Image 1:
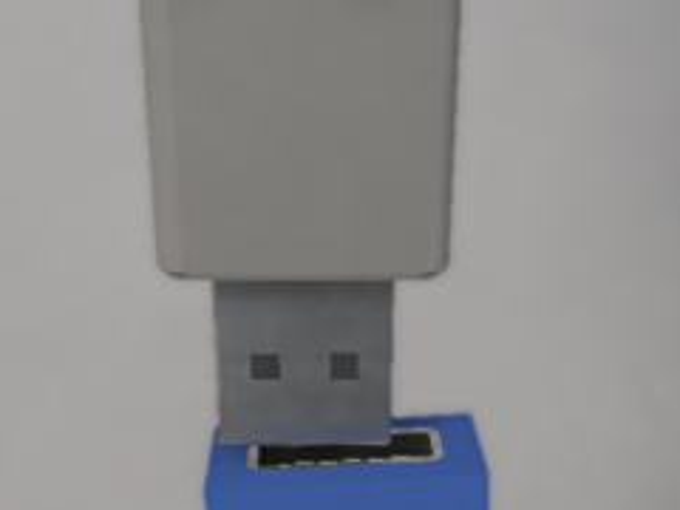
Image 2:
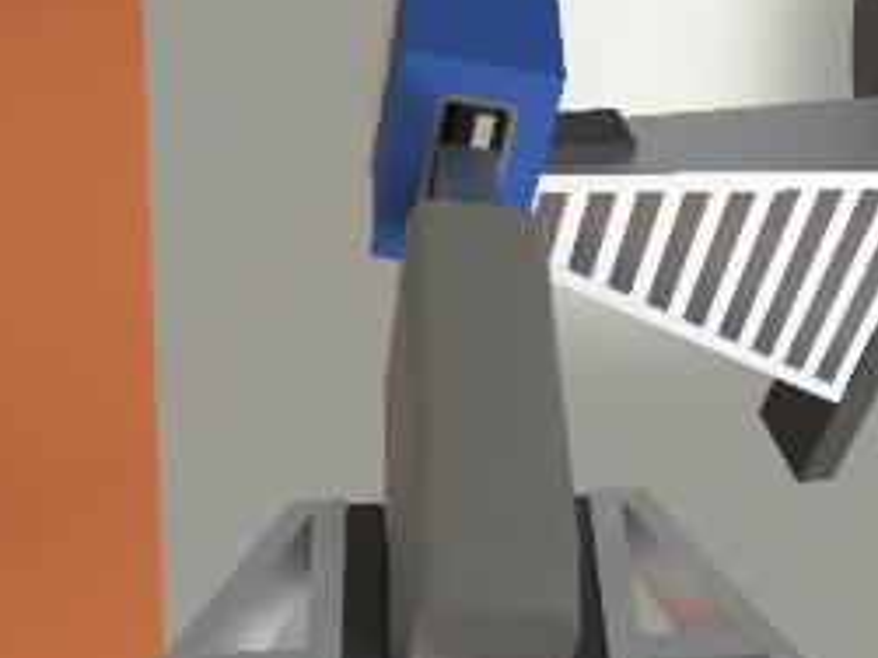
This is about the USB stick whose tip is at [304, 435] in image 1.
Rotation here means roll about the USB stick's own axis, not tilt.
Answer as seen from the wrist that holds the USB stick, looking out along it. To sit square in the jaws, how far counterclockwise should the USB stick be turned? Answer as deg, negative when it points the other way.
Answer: 10
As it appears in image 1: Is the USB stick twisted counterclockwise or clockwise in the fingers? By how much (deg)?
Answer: 10° clockwise
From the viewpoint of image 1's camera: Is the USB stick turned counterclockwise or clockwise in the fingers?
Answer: Clockwise
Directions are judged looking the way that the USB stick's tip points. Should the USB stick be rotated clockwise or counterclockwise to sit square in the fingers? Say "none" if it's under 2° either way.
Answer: Counterclockwise
